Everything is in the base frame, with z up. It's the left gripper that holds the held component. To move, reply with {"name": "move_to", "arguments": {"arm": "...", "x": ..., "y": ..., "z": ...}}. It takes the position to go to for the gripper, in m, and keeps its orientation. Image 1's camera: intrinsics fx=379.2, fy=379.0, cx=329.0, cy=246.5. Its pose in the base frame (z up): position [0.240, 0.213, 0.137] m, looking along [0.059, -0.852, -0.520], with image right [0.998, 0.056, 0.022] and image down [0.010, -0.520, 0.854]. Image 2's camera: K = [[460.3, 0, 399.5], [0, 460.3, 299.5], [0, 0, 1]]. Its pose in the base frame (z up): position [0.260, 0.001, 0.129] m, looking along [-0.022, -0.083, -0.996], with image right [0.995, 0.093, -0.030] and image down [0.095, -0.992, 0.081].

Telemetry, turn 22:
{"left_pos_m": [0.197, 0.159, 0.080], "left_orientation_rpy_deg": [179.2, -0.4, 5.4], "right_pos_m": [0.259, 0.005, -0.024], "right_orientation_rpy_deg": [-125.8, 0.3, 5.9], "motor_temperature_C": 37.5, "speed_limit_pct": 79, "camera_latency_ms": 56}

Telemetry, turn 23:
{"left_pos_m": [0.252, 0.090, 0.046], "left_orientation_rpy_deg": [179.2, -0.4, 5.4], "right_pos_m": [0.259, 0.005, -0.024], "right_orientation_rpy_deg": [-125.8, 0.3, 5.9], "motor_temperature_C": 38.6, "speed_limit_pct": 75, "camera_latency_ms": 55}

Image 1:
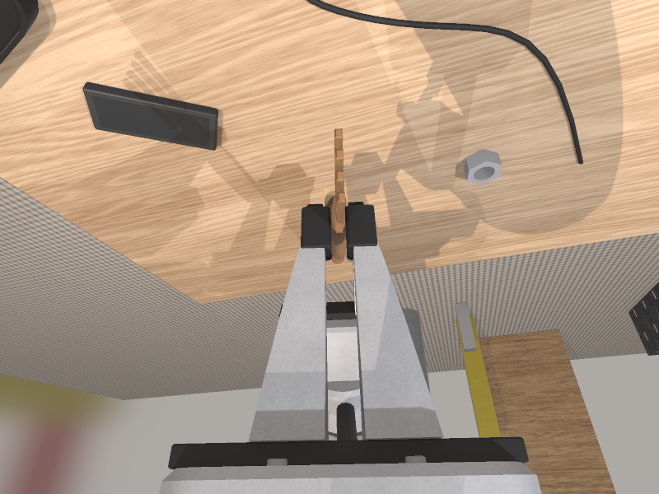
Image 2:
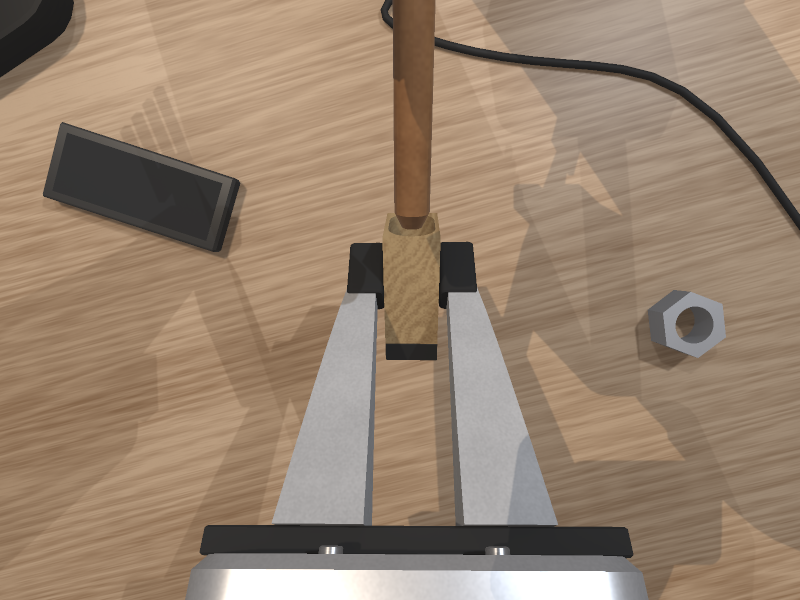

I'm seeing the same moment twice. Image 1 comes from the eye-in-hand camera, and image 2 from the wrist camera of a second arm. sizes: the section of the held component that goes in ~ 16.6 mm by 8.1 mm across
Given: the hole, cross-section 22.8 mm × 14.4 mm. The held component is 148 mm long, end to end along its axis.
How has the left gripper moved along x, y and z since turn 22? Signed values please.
[0.055, -0.069, -0.034]
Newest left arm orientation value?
[179.2, -0.4, 5.4]
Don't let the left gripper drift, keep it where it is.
{"name": "move_to", "arguments": {"arm": "left", "x": 0.252, "y": 0.090, "z": 0.046}}
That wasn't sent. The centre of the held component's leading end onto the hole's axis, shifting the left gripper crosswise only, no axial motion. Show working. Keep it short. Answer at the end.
Now at [0.252, 0.090, 0.046]
Move by [-0.001, 0.012, -0.029]
x: 0.252 - 0.001 = 0.251
y: 0.090 + 0.012 = 0.102
z: 0.046 - 0.029 = 0.017
Answer: {"name": "move_to", "arguments": {"arm": "left", "x": 0.251, "y": 0.102, "z": 0.017}}
